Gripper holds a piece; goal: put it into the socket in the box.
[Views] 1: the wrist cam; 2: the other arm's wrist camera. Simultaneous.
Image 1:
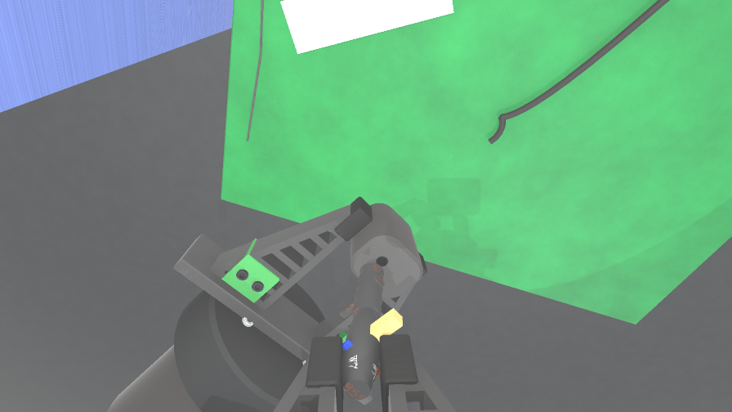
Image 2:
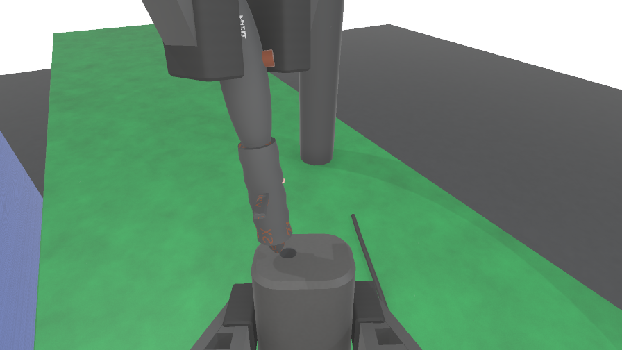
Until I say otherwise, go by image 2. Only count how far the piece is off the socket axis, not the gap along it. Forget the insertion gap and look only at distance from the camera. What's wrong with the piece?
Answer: Too close to the camera.
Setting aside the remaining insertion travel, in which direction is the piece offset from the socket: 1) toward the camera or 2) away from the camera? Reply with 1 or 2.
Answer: 1
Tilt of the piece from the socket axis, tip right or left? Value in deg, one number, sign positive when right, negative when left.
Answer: 7
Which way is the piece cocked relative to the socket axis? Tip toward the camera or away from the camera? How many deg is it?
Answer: 2° away
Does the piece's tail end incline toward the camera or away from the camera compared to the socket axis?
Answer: toward
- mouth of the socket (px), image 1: (382, 261)
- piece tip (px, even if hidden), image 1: (372, 266)
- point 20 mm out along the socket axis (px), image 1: (386, 295)
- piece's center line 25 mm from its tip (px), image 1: (367, 309)
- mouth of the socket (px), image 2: (288, 252)
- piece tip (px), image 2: (278, 250)
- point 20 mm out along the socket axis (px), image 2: (285, 182)
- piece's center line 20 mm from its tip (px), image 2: (263, 177)
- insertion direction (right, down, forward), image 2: [0.00, 0.92, 0.39]
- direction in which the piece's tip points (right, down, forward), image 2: [0.11, 0.89, 0.43]
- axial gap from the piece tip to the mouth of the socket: 2.8 mm
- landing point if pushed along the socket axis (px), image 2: (278, 259)
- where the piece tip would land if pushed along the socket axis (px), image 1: (372, 262)
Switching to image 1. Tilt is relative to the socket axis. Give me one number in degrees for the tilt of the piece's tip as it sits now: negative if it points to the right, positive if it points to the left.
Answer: -6°
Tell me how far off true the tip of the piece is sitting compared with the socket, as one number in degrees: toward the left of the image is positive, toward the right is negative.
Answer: -6°
